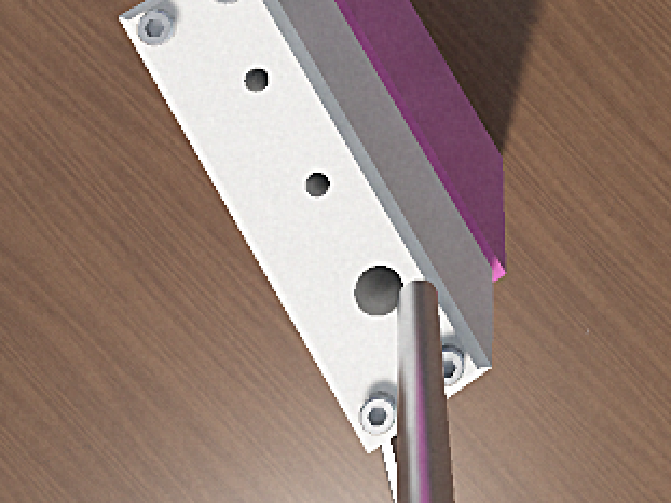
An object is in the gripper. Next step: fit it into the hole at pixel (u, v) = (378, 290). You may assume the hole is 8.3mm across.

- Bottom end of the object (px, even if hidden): (417, 296)
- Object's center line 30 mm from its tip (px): (423, 435)
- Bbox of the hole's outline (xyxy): [354, 265, 403, 316]
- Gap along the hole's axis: 7.5 mm
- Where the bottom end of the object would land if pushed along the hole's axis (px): (422, 278)
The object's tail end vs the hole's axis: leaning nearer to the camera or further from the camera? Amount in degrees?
Further, 8.0°
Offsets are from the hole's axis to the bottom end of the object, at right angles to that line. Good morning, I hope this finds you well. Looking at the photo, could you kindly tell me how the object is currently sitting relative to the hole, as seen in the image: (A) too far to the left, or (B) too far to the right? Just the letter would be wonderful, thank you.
B
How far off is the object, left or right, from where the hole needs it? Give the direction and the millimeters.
6.4 mm right
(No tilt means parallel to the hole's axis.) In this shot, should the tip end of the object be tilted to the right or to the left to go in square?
It should be tilted to the right.
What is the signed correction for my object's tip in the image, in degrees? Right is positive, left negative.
9.6°
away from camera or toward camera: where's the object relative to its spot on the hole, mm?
toward camera, 3.6 mm
